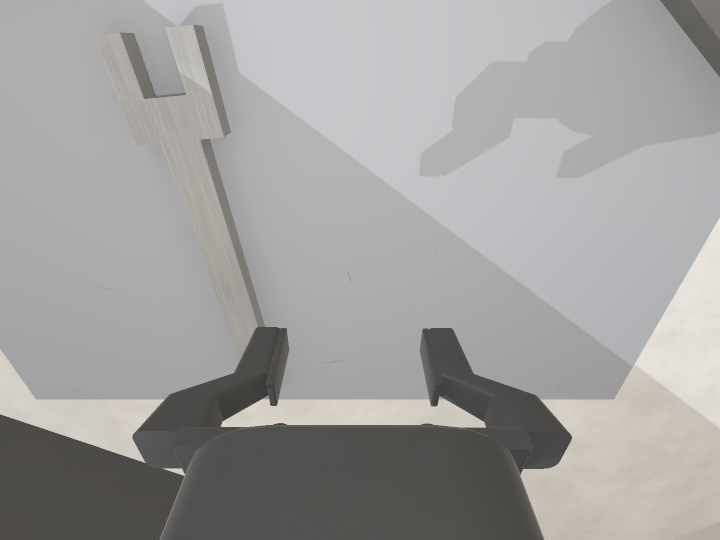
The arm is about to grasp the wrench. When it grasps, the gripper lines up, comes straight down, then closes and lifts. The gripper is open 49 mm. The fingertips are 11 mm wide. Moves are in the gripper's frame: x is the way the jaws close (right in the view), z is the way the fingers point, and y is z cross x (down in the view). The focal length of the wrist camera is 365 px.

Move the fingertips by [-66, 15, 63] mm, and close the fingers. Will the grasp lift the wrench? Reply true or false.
true

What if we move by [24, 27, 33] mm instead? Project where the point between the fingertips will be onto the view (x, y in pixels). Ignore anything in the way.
[403, 332]

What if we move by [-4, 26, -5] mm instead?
[345, 396]
